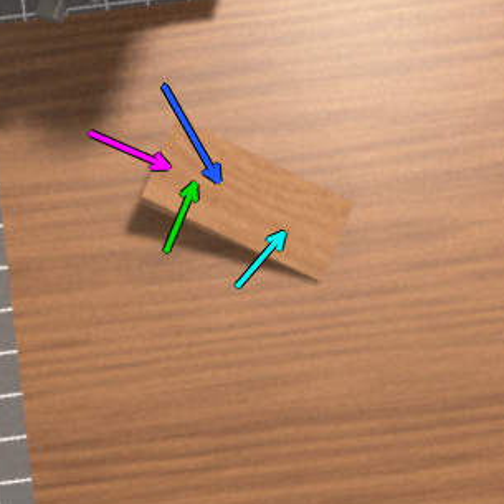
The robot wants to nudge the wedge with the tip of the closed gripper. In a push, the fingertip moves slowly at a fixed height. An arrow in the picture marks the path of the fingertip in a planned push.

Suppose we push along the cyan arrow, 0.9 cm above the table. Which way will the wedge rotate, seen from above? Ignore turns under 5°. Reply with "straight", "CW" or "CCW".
CCW
